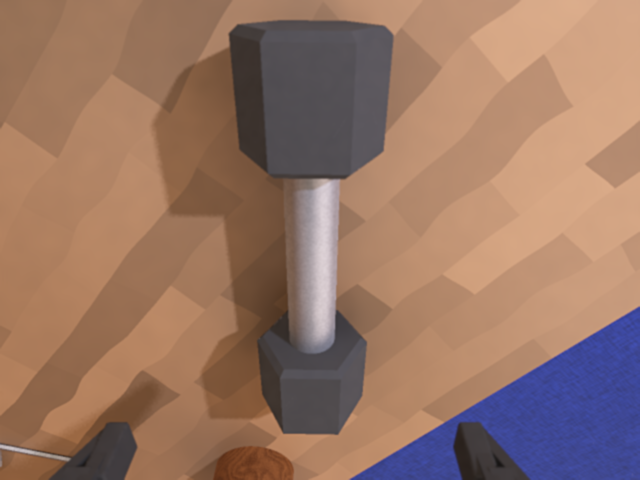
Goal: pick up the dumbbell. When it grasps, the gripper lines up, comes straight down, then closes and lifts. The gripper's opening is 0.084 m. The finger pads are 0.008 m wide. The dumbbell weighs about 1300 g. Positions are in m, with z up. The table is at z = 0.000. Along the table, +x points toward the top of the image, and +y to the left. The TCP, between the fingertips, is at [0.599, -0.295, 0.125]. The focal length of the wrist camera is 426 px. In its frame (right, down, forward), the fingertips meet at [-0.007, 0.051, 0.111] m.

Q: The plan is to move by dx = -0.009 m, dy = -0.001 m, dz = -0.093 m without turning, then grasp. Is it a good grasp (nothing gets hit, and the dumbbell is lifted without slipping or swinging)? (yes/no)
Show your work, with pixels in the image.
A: Open fingertips: [219, 263] and [402, 261]
Their height above the table: 0.031 m
Way in: clear.
The fingers overlap it by 0.006 m from their tips.
They meet a corner or a slope.
That's too steep for friction to hold.
Answer: no

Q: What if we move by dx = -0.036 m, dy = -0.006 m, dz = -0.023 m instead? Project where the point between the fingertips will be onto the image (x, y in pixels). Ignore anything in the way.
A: [318, 439]

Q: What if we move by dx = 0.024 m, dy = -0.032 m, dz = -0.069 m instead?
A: [390, 227]

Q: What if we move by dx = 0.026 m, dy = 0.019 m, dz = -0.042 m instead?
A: [238, 262]
